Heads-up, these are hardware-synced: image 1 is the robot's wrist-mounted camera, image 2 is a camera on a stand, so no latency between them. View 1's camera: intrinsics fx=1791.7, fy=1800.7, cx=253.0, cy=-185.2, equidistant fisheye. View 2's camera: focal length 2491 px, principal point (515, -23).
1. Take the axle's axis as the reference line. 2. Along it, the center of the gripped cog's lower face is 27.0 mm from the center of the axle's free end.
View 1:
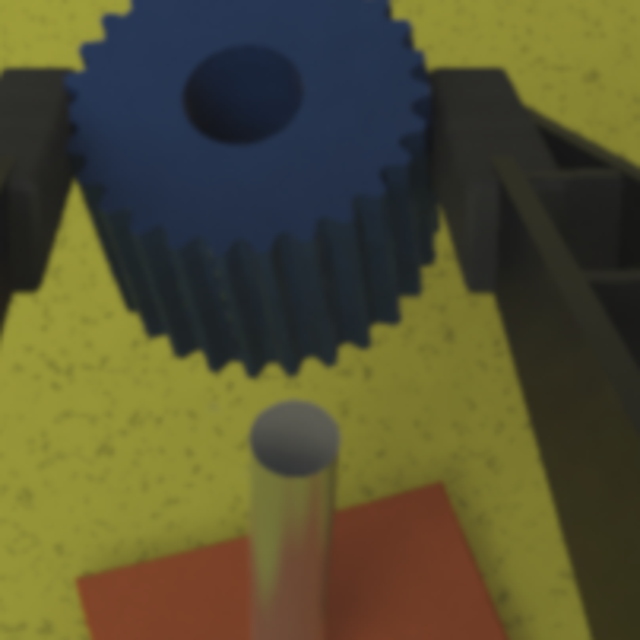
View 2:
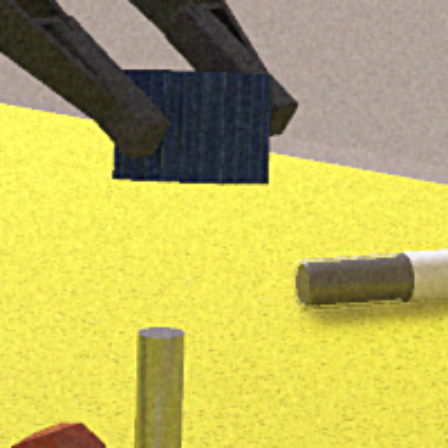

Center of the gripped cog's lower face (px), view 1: (272, 230)
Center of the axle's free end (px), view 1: (294, 438)
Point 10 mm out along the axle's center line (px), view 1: (296, 381)
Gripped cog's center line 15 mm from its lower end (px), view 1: (249, 125)
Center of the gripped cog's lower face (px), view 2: (190, 181)
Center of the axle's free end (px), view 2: (161, 332)
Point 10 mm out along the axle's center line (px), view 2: (162, 276)
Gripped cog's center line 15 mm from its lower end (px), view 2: (194, 95)
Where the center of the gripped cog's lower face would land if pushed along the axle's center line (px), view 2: (186, 334)
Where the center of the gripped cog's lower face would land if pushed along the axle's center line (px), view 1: (270, 402)
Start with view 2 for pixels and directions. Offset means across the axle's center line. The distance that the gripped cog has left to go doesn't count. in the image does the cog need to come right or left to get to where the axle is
left
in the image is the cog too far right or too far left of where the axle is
too far right
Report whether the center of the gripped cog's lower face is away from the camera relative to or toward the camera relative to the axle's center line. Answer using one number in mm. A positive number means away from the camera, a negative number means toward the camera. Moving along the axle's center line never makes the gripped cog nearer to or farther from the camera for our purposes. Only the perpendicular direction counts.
-1.0
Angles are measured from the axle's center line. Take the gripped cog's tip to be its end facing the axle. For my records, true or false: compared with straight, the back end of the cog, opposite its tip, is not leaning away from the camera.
False
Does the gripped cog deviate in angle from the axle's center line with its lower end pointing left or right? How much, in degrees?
Left, 1.0°
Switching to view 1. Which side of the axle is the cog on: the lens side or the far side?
the far side
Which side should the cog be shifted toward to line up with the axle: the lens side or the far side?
the lens side
